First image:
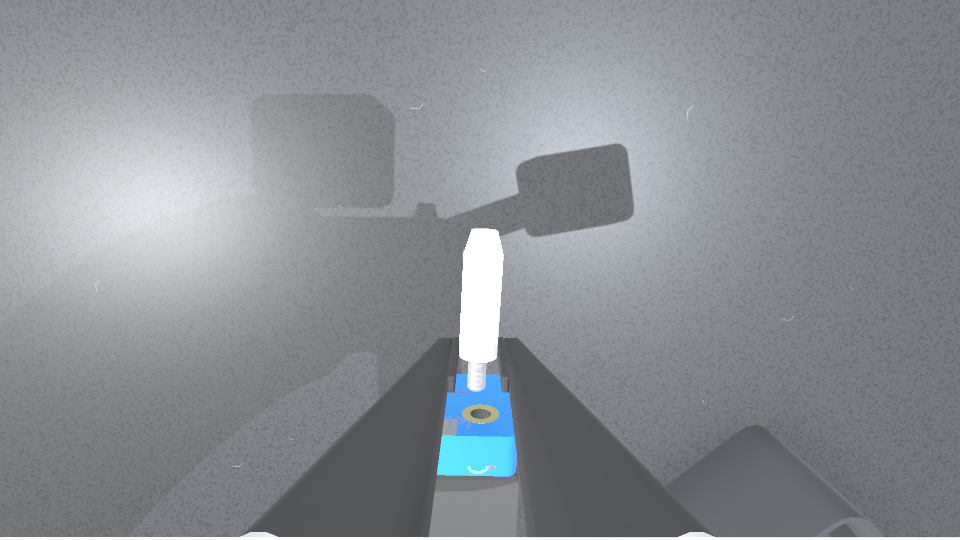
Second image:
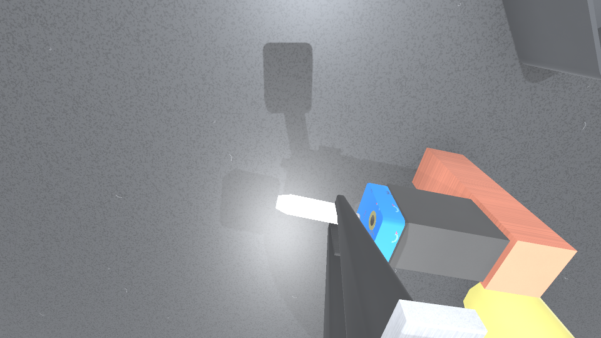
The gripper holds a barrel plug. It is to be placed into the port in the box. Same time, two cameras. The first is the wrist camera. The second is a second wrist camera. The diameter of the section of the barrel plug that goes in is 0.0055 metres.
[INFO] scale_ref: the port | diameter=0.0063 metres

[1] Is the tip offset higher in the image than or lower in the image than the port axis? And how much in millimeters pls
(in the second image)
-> 0 mm
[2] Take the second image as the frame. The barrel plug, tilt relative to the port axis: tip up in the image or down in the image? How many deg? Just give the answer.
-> down, 1°
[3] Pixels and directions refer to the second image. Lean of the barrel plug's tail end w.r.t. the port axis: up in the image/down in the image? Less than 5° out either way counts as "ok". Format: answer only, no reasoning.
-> ok
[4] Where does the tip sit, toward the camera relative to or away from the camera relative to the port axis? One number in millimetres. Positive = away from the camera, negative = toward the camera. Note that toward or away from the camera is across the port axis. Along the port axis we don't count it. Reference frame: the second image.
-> 3
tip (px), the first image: (476, 389)
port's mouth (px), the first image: (480, 413)
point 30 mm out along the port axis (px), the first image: (483, 319)
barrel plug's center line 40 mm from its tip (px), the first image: (483, 260)
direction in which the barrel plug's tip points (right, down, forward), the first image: [-0.05, 0.98, 0.21]
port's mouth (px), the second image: (372, 220)
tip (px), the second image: (359, 218)
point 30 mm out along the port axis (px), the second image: (321, 211)
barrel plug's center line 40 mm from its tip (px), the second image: (292, 204)
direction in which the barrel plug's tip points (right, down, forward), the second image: [0.97, 0.21, 0.11]
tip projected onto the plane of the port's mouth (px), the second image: (370, 220)
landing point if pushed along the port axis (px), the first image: (475, 410)
